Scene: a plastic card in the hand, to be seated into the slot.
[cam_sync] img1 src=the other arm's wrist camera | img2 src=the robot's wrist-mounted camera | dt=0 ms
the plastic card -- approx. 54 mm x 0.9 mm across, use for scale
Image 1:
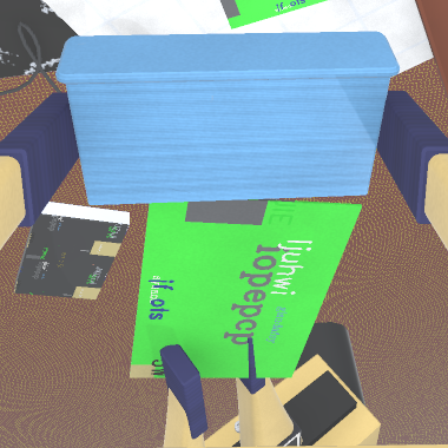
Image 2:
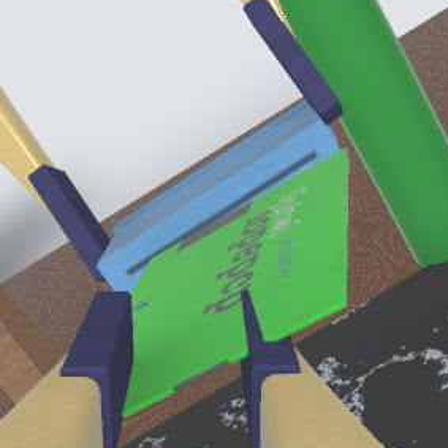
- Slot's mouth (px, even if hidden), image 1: [229, 182]
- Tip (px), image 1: [259, 199]
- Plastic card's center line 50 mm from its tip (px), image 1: [228, 314]
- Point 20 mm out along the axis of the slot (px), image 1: [228, 236]
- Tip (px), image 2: [245, 206]
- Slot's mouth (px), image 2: [218, 216]
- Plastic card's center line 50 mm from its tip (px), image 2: [213, 289]
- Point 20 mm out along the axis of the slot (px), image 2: [216, 236]
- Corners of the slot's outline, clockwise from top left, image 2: [128, 270], [310, 154], [314, 159], [131, 275]
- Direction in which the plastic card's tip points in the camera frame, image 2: [0.14, -0.41, 0.90]
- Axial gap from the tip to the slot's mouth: 6.7 mm
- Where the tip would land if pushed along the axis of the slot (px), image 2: [245, 200]
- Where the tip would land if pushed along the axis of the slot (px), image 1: [260, 180]

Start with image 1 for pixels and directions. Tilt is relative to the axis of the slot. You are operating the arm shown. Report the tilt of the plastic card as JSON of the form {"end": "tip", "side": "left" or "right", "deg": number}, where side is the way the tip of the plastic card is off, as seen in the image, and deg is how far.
{"end": "tip", "side": "right", "deg": 9}

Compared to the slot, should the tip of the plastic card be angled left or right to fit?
Left.

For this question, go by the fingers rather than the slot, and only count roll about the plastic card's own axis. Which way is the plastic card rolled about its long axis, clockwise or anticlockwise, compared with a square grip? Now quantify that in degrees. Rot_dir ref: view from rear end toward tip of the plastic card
Anticlockwise, 32°

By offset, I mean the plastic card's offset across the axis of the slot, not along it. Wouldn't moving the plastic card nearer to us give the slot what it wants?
Yes

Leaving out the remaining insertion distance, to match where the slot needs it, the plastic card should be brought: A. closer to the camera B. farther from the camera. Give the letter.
A

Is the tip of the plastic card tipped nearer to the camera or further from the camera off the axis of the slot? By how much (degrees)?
0°
